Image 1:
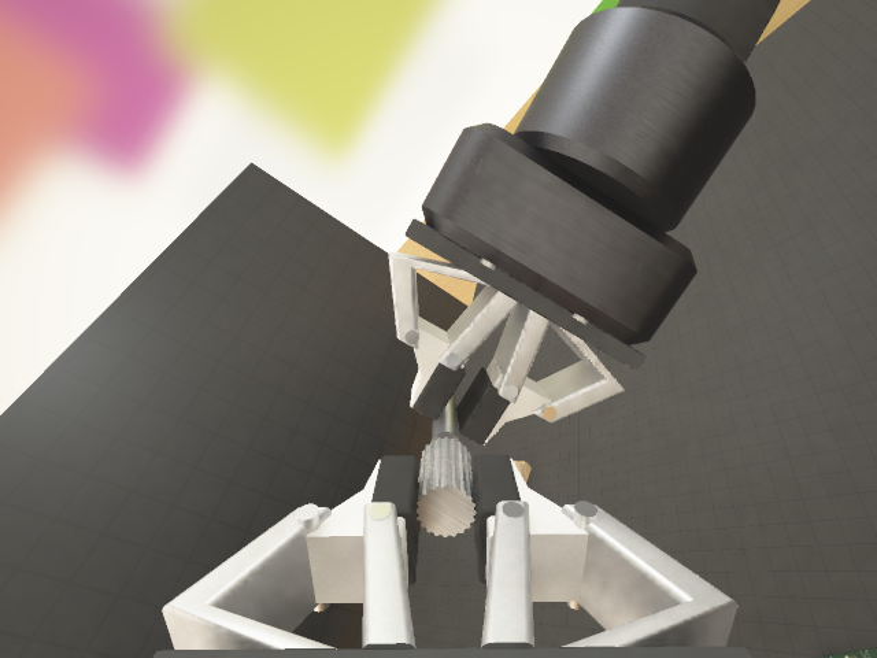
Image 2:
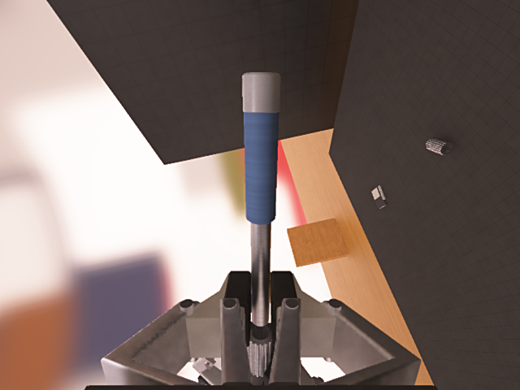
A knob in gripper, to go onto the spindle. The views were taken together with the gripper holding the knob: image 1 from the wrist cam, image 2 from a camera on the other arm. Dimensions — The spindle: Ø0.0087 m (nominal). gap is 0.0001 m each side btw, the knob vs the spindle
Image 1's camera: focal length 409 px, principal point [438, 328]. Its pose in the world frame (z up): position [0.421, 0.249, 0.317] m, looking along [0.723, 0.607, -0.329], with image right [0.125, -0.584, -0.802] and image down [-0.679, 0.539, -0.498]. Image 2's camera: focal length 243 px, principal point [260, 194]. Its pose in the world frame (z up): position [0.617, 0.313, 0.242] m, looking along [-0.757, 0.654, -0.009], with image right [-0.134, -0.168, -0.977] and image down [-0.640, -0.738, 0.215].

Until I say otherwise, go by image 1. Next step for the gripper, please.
It's lined up and straight, so push it straight on.
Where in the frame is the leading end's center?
[445, 459]
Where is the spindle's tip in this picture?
[445, 444]
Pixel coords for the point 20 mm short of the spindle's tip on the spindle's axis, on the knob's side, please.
[446, 482]
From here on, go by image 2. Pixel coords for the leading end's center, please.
[260, 331]
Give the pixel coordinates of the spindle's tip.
[260, 318]
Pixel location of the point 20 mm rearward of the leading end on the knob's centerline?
[260, 358]
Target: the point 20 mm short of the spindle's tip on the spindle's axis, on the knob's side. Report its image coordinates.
[260, 347]
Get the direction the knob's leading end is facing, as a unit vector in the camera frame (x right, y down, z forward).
[0.01, -0.93, -0.37]
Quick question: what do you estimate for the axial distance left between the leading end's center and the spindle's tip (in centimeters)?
0.9 cm
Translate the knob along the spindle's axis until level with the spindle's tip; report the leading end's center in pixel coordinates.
[260, 318]
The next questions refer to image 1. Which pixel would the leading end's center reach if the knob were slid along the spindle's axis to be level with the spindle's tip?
[445, 444]
